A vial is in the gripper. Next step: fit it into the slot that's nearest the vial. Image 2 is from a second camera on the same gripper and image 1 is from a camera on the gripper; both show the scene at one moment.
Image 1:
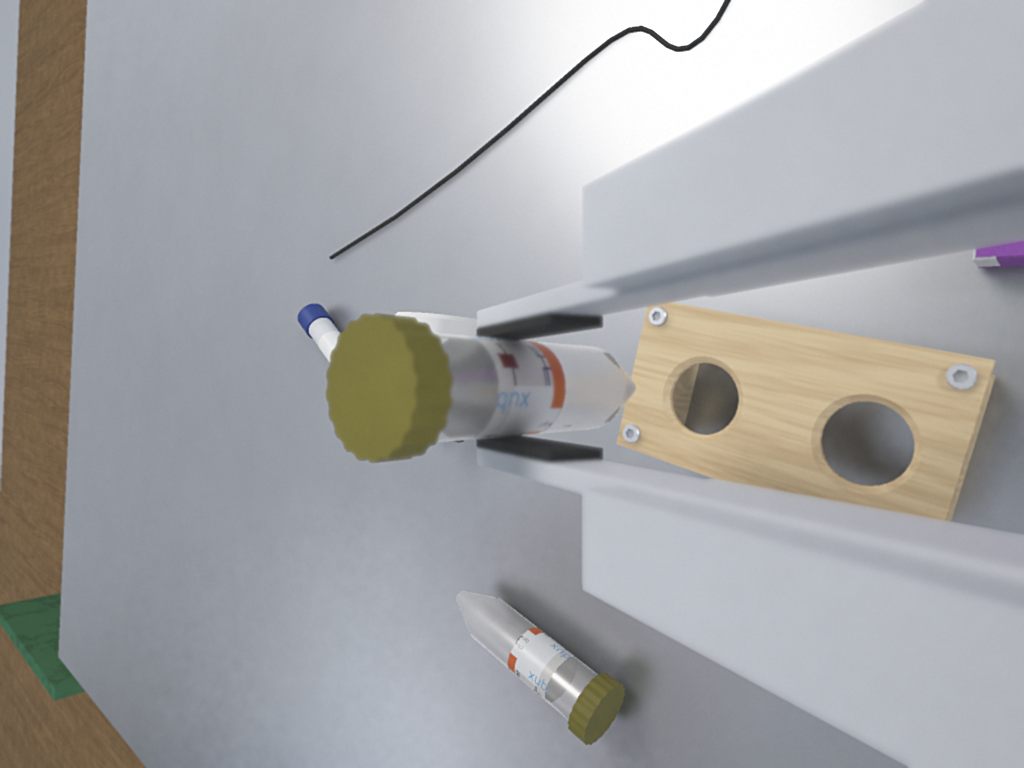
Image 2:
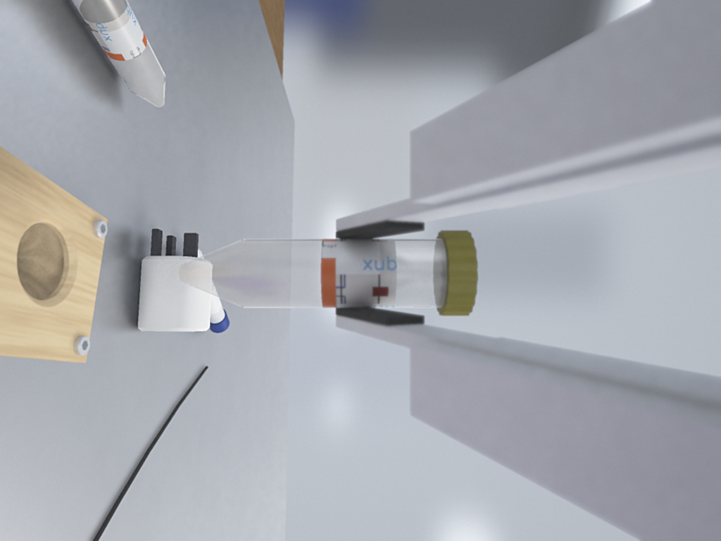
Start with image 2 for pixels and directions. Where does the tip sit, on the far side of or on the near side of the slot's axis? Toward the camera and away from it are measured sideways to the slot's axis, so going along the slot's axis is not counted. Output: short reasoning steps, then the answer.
Image 2: tip at [182, 273], slot at [50, 261]
Image 1: tip at [627, 387], slot at [701, 398]
Let g be the gap along the axis, d the offset away from image 2's camera, and s the offset downward in image 2
s ≈ 3.3 mm
In image 2 it looks 34.1 mm out along the axis: 0.83 g + 0.55 d - 0.01 s = 34.1
In image 1 it looks 20.0 mm out along the axis: 0.42 g + 0.91 d - 0.01 s = 20.0
Solving: g = 38.2 mm, d = 4.4 mm
=> far side

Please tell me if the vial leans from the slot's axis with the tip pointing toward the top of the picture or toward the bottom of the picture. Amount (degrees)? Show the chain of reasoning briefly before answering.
Tip at [182, 273]
50 mm back along its center line: [341, 273]
If it were straight, that would be at [341, 274]
The difference has a component of 1.5 px toward the top of the picture
At about 3.18 px/mm, that's 1.5 / 3.18 = 0.5 mm
Its back end leans asin(0.5 / 50) = 1° that way, so its tip points toward the bottom of the picture
=> down, 1°
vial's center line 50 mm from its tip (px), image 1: [511, 387]
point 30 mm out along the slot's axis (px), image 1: [655, 399]
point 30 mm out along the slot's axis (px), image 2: [150, 262]
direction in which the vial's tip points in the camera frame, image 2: [-1.00, 0.00, -0.01]
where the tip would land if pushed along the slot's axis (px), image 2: [59, 272]
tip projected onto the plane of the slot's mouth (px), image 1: [688, 388]

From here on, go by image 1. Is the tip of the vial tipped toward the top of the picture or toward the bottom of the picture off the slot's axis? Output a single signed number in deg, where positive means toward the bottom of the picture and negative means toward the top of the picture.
-1

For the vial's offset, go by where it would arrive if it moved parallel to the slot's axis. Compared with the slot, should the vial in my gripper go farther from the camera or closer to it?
It should go closer to the camera.
